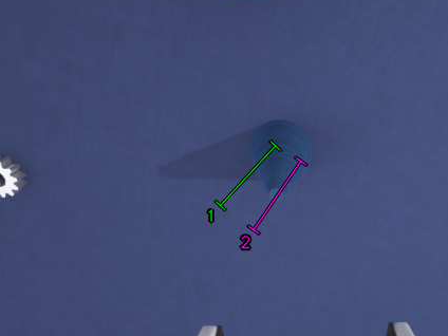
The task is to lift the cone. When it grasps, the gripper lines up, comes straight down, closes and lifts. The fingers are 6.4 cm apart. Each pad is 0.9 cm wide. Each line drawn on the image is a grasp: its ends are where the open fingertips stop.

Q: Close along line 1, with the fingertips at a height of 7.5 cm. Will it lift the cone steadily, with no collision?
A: No
